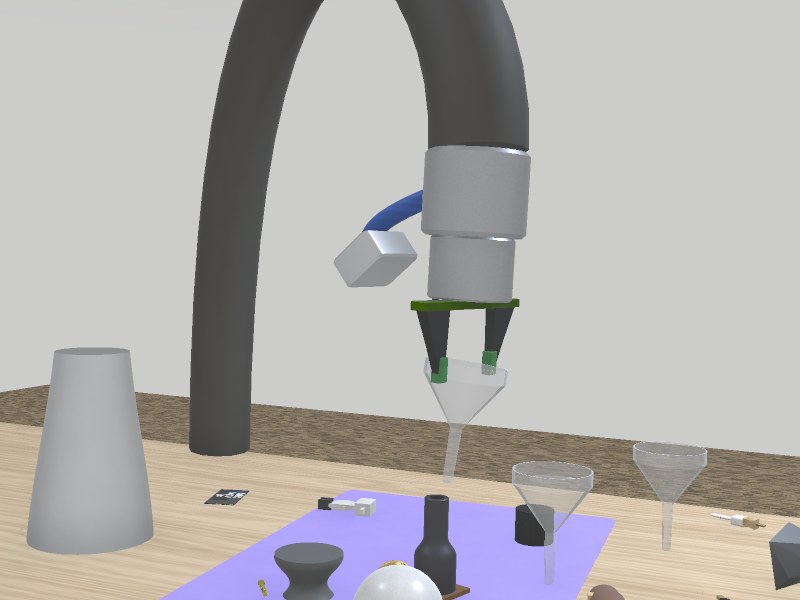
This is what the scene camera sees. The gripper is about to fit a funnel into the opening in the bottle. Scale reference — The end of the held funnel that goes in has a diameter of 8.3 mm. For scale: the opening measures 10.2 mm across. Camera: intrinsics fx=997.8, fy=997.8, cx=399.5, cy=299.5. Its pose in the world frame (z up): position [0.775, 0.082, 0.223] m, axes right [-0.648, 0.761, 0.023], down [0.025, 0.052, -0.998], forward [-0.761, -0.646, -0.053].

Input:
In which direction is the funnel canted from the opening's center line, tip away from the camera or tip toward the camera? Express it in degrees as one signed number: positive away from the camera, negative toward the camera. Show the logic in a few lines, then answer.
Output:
If it were straight, the funnel would be seen about 77° from end-on
It's seen about 79° from end-on
Its rear end leans 79 - 77 = 2° away from the camera, so its tip points toward the camera
Answer: -2
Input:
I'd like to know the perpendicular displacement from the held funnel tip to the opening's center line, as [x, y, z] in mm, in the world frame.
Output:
[1.4, -7.4, 0.0]
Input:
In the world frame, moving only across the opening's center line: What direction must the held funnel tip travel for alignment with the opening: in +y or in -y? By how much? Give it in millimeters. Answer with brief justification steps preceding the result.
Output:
Move right ≈ -6.7 mm, along [-0.61, 0.79, 0.00]
Move away from the camera ≈ 3.3 mm, along [-0.79, -0.61, 0.00]
y: -6.7 × 0.79 + 3.3 × -0.61 = -7.3 mm
Answer: -y, 7.3 mm
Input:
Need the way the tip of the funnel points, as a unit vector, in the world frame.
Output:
[0.12, -0.09, -0.99]
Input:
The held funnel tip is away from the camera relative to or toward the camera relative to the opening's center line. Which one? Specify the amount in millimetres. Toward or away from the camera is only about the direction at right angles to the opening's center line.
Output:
Hard to tell from this view: somewhere between 14.0 mm toward and 2.0 mm toward. I'd look again from closer, or from another side.
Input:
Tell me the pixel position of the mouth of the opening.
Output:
(436, 497)
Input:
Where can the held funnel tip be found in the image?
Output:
(447, 482)
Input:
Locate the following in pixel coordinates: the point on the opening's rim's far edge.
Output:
(436, 495)
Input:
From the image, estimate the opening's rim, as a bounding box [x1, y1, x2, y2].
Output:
[429, 495, 444, 499]
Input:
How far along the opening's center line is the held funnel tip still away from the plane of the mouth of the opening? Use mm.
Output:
11.3 mm
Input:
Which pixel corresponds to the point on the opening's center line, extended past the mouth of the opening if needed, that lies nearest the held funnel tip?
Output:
(437, 480)
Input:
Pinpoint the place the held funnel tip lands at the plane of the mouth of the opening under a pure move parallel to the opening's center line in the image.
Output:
(446, 498)
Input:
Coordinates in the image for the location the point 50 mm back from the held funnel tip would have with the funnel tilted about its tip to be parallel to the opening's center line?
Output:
(448, 409)
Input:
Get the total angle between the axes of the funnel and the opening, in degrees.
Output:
8 degrees
